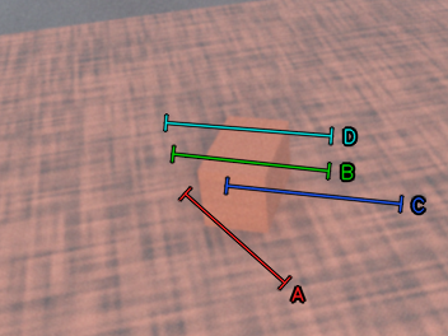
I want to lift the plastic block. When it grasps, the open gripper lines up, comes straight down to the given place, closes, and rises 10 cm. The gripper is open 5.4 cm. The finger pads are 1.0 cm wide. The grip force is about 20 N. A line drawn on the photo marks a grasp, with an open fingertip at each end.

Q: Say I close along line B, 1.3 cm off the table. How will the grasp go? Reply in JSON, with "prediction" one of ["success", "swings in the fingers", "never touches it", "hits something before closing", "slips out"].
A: {"prediction": "success"}
